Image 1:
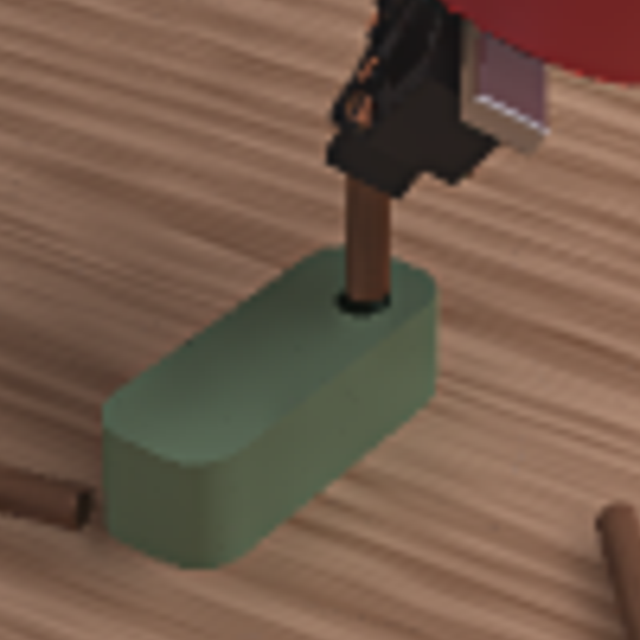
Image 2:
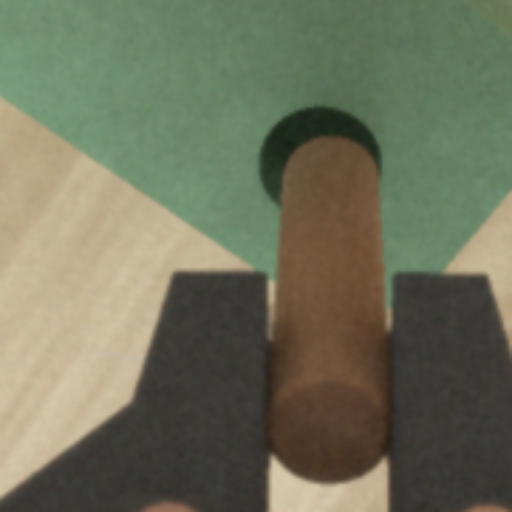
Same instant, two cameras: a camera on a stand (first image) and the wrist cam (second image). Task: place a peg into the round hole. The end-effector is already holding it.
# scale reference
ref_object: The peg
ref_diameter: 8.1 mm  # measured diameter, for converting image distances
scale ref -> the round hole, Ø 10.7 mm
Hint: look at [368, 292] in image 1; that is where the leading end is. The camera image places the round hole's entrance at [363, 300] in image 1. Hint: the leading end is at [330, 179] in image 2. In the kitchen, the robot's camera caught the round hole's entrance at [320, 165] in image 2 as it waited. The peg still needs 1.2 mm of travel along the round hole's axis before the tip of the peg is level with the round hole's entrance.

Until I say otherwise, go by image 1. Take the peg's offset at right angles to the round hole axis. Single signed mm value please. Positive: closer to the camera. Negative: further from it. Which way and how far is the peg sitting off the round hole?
-0.9
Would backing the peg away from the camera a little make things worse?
Yes
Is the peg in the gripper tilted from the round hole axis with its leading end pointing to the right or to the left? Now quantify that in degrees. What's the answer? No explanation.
0°
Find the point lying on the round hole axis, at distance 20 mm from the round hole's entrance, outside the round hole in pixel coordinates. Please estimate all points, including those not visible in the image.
[363, 211]
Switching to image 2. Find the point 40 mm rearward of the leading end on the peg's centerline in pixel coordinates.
[329, 409]
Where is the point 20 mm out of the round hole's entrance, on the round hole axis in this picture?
[318, 260]
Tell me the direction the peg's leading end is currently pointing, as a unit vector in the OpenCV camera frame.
[0.01, -0.33, 0.94]
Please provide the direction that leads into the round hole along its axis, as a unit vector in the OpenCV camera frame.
[0.01, -0.33, 0.94]
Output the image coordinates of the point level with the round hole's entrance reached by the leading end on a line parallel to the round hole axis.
[331, 174]
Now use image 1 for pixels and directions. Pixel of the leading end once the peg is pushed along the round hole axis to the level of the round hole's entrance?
[368, 297]
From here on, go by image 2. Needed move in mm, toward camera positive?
0.8 mm
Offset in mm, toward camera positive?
-0.8 mm
